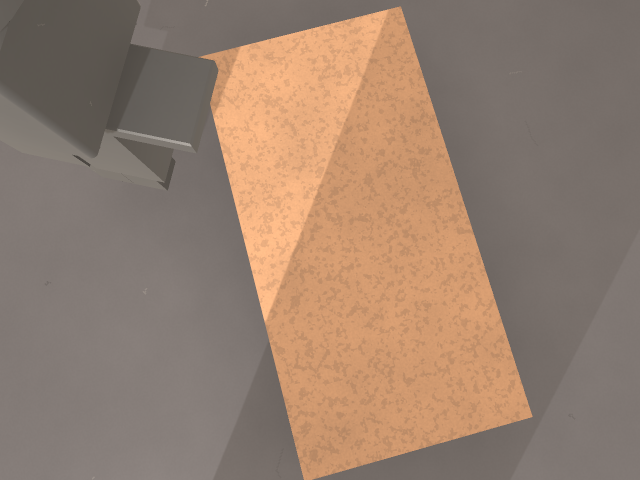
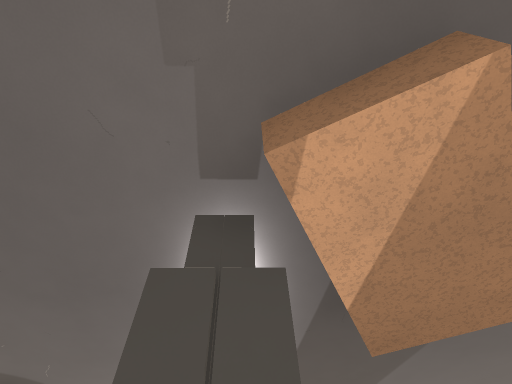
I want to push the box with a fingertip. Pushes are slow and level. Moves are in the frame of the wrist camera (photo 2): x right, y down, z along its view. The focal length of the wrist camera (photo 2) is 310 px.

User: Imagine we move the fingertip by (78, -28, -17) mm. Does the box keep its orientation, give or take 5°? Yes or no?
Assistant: No

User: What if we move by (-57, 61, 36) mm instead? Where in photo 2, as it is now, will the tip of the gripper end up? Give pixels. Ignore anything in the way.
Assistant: (136, 321)

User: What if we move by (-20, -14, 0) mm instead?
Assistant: (184, 195)

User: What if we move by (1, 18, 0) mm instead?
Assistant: (226, 261)

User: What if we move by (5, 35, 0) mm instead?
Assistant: (234, 298)
